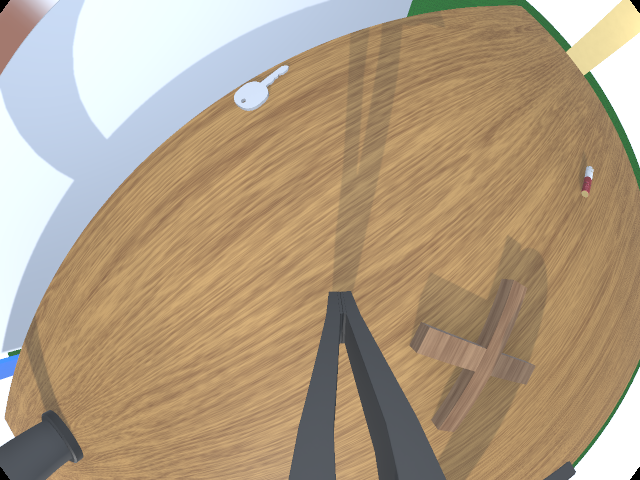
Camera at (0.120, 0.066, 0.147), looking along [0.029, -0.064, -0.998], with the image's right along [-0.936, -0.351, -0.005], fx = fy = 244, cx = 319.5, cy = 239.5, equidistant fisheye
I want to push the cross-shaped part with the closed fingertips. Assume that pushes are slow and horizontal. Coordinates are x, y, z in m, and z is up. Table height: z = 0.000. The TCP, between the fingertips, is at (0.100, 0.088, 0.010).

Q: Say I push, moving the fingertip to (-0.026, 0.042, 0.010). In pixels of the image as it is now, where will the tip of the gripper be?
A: (519, 293)

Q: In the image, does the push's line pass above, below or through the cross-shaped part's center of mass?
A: Above it

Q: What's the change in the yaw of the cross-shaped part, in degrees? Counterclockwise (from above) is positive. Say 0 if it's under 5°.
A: -19
